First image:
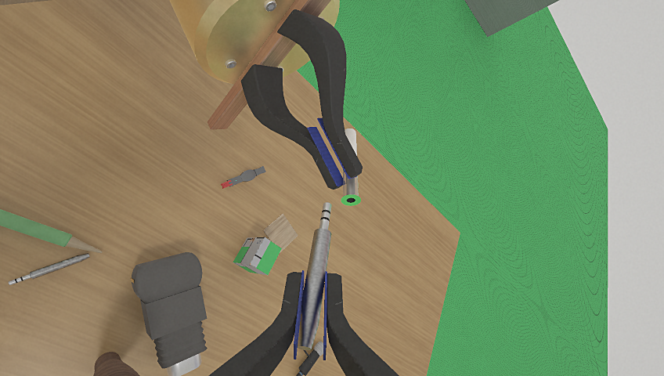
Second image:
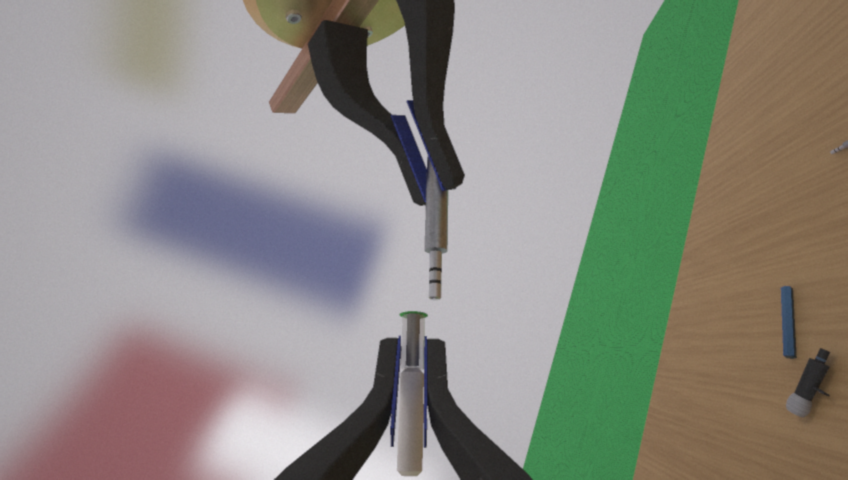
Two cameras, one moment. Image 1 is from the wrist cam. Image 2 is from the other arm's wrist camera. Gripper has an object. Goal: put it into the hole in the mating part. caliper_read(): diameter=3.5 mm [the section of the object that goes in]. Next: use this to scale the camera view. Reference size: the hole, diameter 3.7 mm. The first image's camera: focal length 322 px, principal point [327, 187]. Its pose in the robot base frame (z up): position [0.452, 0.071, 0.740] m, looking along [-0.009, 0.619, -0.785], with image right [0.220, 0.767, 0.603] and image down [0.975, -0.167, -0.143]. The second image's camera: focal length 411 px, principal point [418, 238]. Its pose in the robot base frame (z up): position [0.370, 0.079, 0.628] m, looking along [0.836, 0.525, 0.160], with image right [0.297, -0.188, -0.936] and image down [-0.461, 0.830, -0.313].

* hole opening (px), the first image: [350, 200]
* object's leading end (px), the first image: [327, 204]
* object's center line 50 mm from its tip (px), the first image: [306, 332]
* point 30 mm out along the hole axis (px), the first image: [352, 269]
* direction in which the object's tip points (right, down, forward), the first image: [0.13, -0.76, 0.64]
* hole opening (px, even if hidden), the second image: [413, 315]
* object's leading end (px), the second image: [434, 299]
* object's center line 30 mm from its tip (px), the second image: [437, 199]
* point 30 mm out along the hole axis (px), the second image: [416, 223]
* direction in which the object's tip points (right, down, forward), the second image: [-0.03, 0.95, -0.33]
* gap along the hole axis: 2 mm
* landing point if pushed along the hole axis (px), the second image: [434, 307]
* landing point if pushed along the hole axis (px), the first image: [327, 199]

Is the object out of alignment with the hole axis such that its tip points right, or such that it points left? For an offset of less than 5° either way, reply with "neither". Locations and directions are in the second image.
neither

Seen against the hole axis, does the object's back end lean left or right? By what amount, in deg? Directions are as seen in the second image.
right, 1°

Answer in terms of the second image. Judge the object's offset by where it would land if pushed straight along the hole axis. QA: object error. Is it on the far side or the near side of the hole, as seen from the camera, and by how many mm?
Near side, 8 mm

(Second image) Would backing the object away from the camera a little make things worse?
No

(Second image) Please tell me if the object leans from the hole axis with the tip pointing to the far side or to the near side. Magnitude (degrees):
far side, 7°

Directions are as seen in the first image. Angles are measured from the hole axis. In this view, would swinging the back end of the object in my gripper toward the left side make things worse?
Yes

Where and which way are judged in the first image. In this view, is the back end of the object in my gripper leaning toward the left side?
Yes

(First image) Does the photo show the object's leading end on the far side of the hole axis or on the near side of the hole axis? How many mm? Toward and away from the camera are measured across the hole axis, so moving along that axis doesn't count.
near side, 1 mm
